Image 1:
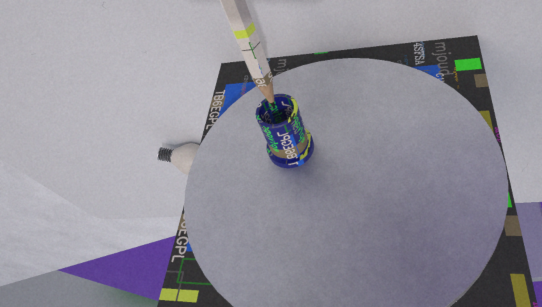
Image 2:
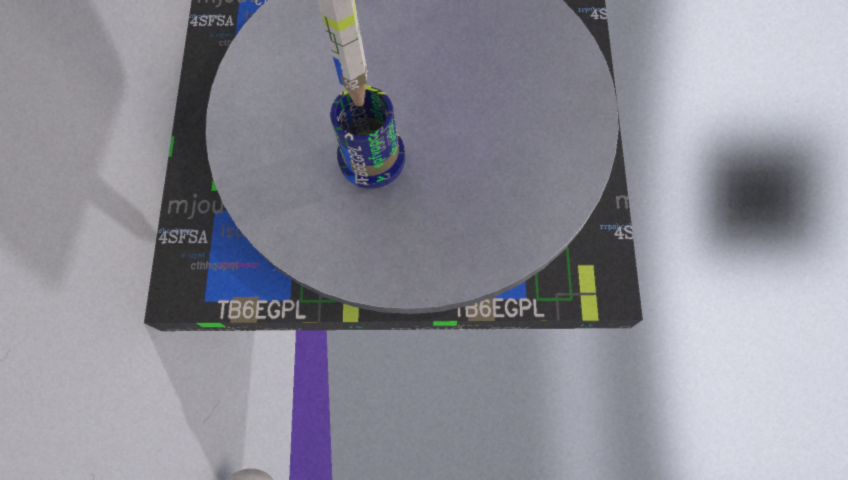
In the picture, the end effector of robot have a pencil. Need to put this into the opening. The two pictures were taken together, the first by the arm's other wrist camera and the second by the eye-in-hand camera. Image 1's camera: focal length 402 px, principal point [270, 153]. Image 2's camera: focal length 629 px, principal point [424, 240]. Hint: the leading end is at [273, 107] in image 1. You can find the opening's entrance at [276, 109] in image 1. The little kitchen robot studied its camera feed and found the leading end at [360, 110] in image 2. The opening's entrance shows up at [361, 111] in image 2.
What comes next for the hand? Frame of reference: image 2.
It's lined up and straight, so guide it straight in.
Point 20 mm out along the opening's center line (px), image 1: [263, 77]
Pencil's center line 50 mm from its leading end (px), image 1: [236, 11]
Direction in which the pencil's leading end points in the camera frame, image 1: [0.26, 0.55, 0.80]
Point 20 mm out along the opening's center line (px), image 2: [352, 73]
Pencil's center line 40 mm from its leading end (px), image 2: [341, 21]
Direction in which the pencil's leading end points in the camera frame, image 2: [0.02, 0.33, 0.94]
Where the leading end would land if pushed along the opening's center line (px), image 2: [361, 113]
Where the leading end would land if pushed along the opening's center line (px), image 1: [275, 109]
